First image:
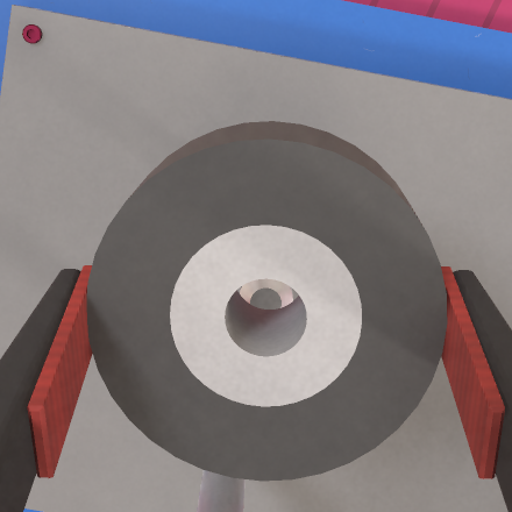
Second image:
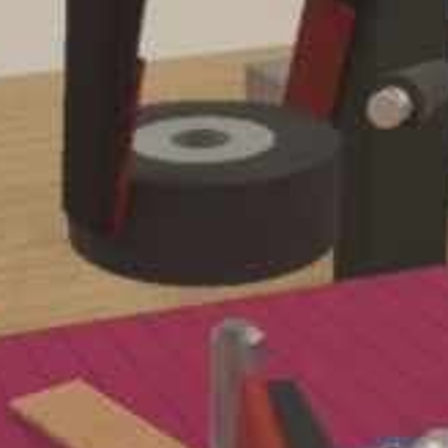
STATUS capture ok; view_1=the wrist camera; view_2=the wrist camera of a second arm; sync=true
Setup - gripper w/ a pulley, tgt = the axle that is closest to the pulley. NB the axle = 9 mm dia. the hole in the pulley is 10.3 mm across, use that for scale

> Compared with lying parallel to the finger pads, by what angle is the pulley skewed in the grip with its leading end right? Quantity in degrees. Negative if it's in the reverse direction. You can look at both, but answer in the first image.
2
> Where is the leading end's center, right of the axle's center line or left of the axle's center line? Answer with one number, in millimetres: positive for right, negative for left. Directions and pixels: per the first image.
0.5
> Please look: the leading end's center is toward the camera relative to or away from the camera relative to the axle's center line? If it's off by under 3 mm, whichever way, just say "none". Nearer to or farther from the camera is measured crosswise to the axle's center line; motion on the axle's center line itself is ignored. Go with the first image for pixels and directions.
Toward
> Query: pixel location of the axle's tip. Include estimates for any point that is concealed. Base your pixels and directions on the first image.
x=265, y=303
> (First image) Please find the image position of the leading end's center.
x=269, y=276
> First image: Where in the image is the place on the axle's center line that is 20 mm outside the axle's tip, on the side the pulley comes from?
x=264, y=347
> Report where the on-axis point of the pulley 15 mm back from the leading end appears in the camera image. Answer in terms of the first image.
x=266, y=312
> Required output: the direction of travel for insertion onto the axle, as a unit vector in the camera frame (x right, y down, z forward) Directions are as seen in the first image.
[0.00, -0.19, 0.98]
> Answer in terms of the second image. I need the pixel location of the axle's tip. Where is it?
x=236, y=324
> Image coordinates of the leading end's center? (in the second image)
x=201, y=234
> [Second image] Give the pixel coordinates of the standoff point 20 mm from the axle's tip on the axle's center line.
x=236, y=211
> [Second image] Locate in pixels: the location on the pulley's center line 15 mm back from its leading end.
x=200, y=150
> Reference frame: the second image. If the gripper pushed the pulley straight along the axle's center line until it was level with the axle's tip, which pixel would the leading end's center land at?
x=202, y=309
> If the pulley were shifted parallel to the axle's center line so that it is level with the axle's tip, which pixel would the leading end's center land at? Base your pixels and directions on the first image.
x=269, y=252
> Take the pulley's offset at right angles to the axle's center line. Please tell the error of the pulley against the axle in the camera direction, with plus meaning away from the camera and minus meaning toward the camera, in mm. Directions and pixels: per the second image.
+6.4 mm
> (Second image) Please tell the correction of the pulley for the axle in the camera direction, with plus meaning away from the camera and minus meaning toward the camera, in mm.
-6.4 mm
